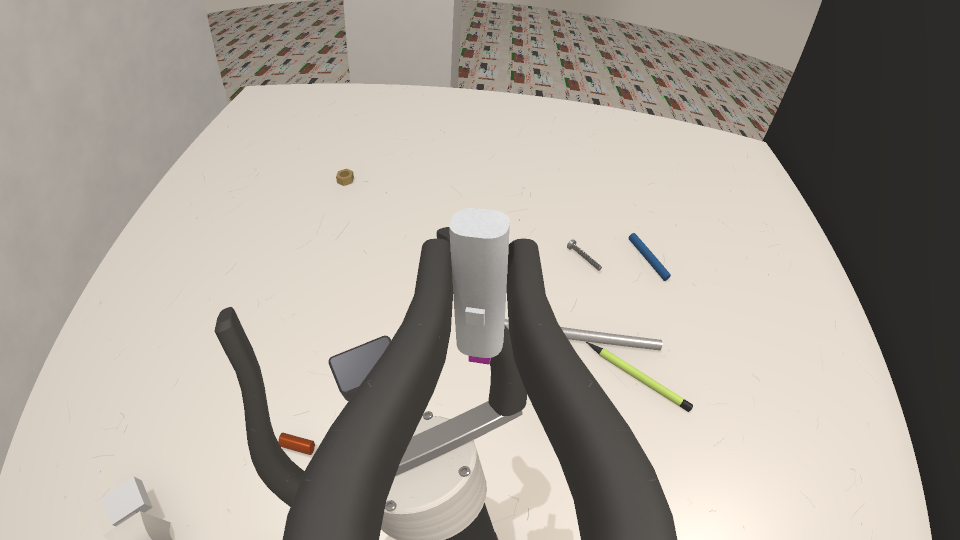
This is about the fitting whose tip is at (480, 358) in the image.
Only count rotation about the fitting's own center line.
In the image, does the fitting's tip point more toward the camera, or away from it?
Away
